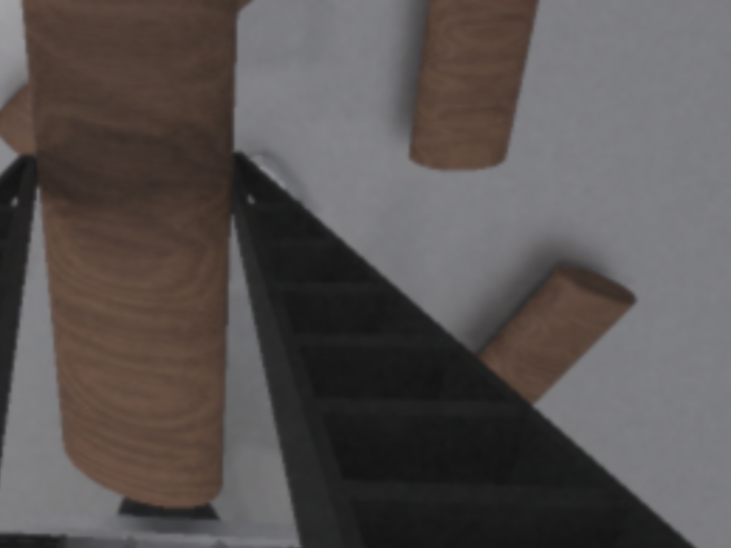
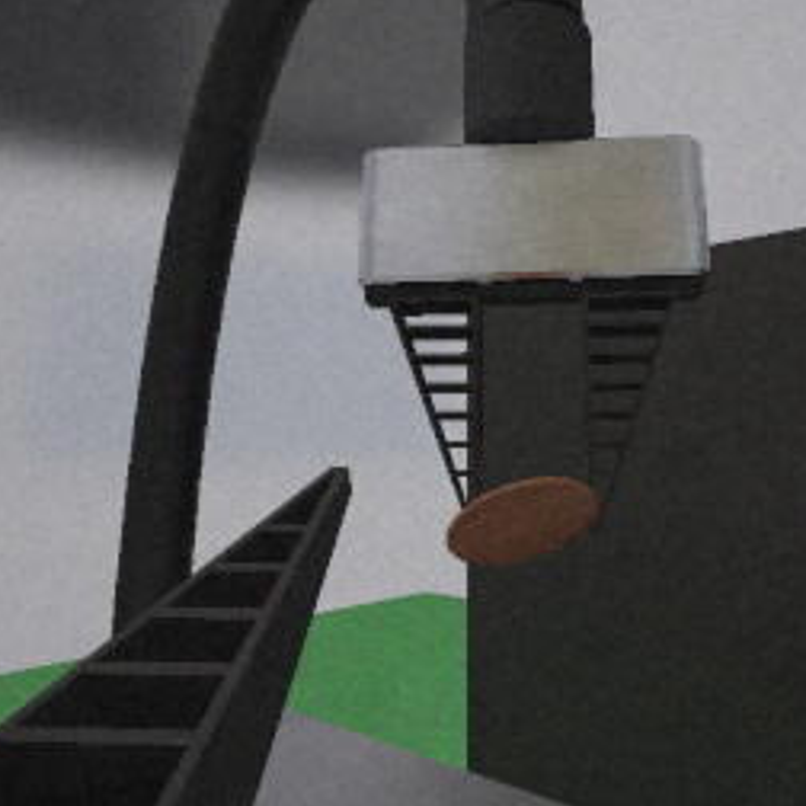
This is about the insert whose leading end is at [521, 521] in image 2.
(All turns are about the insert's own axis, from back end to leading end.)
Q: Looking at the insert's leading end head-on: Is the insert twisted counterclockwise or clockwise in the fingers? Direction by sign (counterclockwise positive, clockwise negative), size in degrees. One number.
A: 17
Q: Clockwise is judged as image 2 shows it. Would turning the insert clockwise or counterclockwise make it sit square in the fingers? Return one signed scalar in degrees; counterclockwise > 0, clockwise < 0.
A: -17
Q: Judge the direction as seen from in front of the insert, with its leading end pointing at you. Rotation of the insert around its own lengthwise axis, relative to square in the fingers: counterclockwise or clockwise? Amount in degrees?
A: counterclockwise, 17 degrees
